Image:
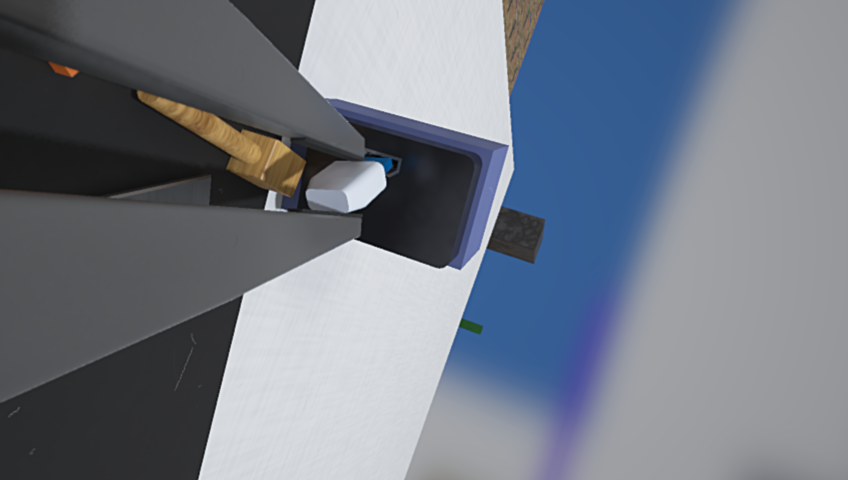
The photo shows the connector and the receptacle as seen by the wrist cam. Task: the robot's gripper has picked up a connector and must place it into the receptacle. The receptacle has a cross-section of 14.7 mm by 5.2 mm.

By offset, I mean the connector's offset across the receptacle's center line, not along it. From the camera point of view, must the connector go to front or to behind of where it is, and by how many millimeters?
To behind, 1.6 mm

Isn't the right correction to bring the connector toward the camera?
No

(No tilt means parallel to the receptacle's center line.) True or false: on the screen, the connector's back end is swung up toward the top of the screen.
False

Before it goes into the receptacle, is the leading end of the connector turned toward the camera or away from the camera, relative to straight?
toward

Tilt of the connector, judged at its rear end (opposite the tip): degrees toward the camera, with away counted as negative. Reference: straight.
-6.6°

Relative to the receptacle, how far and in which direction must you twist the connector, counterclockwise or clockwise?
Twist it 15.1° clockwise.

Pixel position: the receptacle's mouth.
(376, 162)

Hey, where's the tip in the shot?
(372, 164)

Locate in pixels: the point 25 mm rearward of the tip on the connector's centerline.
(333, 196)

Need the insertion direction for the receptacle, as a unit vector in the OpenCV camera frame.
[0.33, -0.22, 0.92]

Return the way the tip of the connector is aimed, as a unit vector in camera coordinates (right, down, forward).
[0.37, -0.47, 0.80]

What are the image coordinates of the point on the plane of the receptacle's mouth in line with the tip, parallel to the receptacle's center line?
(381, 162)
